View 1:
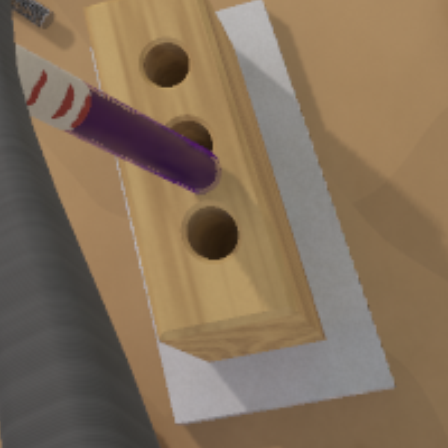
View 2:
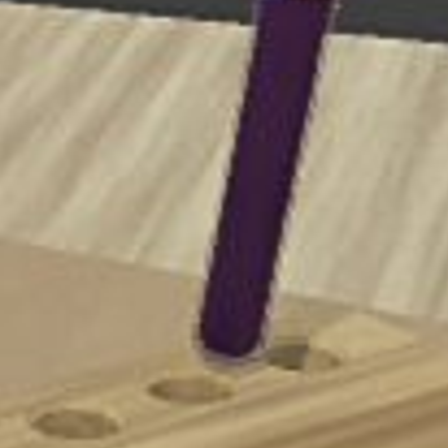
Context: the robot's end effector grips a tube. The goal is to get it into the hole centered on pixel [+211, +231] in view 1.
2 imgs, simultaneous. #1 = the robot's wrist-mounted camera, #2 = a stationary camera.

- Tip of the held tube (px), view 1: (202, 172)
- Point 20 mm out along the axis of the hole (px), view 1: (189, 210)
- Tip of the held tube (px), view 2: (226, 346)
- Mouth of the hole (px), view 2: (300, 353)
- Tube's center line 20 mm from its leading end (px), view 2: (256, 200)
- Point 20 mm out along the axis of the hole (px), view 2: (311, 190)
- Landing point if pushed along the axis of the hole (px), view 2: (224, 367)
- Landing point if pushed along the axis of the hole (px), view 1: (205, 175)
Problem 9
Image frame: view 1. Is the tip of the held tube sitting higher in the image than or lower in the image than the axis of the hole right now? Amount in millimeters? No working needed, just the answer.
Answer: Higher, 10.3 mm
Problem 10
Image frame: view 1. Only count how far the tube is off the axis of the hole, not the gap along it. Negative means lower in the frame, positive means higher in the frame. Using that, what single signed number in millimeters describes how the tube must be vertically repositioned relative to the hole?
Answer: -10.3 mm
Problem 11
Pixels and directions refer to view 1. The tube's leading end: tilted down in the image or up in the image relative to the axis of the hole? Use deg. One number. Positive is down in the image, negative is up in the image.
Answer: +1
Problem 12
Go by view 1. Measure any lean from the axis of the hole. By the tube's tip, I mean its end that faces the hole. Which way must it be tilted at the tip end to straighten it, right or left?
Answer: left
